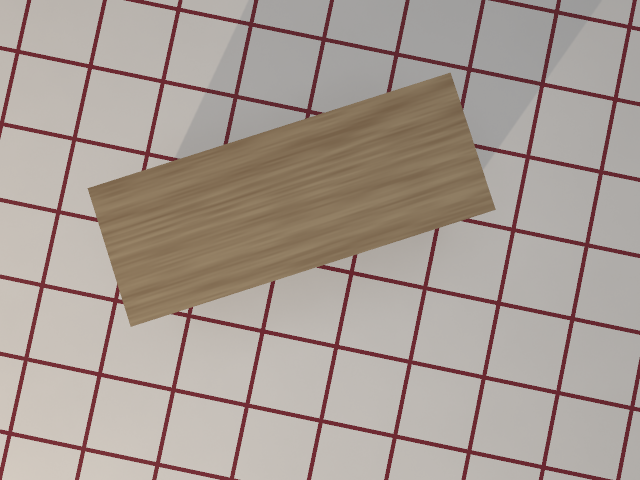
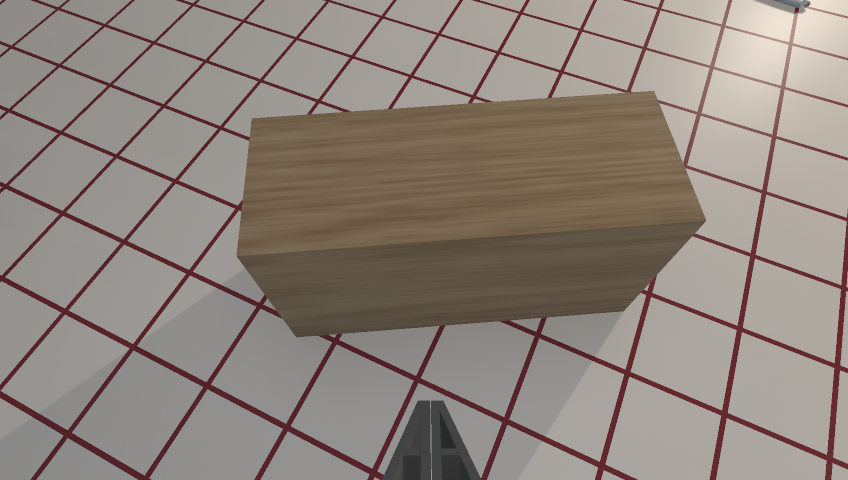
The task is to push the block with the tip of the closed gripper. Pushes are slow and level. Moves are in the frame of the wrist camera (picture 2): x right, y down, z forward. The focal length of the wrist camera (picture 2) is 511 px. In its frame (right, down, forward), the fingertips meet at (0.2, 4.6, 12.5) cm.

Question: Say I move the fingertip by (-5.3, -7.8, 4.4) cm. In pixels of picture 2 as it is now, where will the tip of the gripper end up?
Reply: (268, 143)

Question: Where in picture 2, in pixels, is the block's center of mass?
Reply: (458, 225)

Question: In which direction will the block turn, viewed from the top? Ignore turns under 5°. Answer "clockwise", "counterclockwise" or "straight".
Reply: clockwise

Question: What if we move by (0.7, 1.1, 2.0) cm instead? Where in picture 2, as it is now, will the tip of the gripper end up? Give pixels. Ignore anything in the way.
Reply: (455, 441)

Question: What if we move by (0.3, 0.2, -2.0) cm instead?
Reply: (445, 475)

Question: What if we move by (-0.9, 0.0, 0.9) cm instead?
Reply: (396, 415)
